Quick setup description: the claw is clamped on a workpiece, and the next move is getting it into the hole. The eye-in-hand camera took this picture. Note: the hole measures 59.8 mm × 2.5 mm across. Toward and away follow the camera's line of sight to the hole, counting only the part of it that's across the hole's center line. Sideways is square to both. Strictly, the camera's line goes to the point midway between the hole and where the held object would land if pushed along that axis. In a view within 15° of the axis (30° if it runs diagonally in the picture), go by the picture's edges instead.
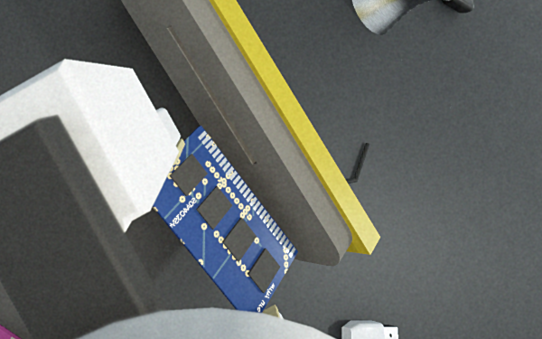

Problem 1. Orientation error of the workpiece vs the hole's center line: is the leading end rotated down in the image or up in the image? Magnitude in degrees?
5° up
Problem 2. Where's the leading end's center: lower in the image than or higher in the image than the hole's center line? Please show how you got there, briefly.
Leading end at (249, 189), hole at (212, 96)
Gap along the axis ≈ 8.6 mm
Pushed straight in, it lands at (263, 175)
Its miss has a component of 93.1 px down in the image
Scale that way ≈ 2.73 px/mm
Offset = 93.1 / 2.73 = 34.1 mm
Answer: lower
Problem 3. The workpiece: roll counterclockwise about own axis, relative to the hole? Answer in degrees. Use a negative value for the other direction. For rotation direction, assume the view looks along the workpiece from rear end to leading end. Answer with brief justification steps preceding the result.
Across its leading end, its midline runs from (201, 127) to (295, 249)
Matched to the hole, that would run from (202, 127) to (294, 249)
So it's rolled about 1° counterclockwise
Answer: +1
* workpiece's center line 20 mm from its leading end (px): (215, 232)
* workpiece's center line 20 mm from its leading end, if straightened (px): (212, 228)
